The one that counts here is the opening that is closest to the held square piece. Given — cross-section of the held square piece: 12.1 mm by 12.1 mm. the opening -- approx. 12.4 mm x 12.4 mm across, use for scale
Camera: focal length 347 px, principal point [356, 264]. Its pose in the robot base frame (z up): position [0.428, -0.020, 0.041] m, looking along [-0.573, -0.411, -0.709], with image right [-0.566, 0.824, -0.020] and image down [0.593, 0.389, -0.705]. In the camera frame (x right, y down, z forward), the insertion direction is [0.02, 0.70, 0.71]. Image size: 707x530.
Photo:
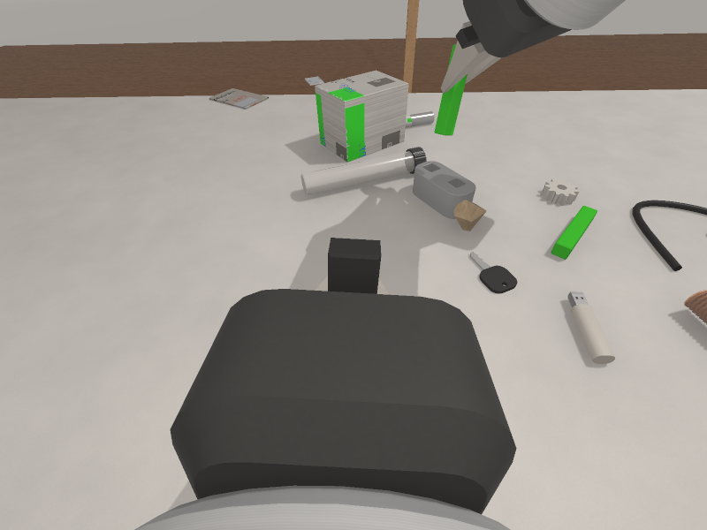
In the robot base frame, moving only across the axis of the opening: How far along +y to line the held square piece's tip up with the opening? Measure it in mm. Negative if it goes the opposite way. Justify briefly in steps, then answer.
Move right ≈ -5.8 mm, along [-0.36, 0.93, 0.00]
Move farther from the camera ≈ 5.2 mm, along [-0.93, -0.36, 0.00]
y: -5.8 × 0.93 + 5.2 × -0.36 = -7.3 mm
Answer: -7.3
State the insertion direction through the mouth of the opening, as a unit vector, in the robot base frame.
[0.00, 0.00, -1.00]
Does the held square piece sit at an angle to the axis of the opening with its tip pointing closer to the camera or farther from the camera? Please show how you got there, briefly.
If it were straight, the held square piece would be seen about 66° from end-on
It's seen about 85° from end-on
Its tail end leans 85 - 66 = 19° farther from the camera, so its tip points closer to the camera
Answer: closer
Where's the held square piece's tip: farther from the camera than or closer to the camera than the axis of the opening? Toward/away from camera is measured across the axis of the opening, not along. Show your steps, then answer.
Tip at [443, 134], opening at [431, 167]
Gap along the axis ≈ 34.7 mm
Pushed straight in, it lands at [437, 170]
Its miss has a component of 2.9 px closer to the camera
Scale that way ≈ 0.55 px/mm
Offset = 2.9 / 0.55 = 5.3 mm
Answer: closer
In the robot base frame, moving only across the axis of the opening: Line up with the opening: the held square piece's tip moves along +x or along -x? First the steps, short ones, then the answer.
Move right ≈ -5.8 mm, along [-0.36, 0.93, 0.00]
Move farther from the camera ≈ 5.2 mm, along [-0.93, -0.36, 0.00]
x: -5.8 × -0.36 + 5.2 × -0.93 = -2.7 mm
Answer: -x
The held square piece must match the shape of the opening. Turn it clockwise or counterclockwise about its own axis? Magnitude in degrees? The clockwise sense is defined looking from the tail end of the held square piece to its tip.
Unclear from this view: somewhere between 27 degrees clockwise and 5 degrees counterclockwise. I'd look again from closer, or from another side.
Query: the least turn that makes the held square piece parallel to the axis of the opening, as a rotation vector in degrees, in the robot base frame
[-3, 19, 0]
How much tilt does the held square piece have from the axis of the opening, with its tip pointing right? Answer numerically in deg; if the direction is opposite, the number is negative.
-4
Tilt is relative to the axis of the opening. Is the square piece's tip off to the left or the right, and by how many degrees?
The left, 4°
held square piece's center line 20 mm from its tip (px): [449, 108]
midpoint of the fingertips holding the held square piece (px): [453, 86]
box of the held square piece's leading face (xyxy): [434, 133, 452, 135]
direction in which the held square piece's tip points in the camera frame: [-0.12, 0.88, 0.46]
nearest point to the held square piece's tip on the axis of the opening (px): [436, 131]
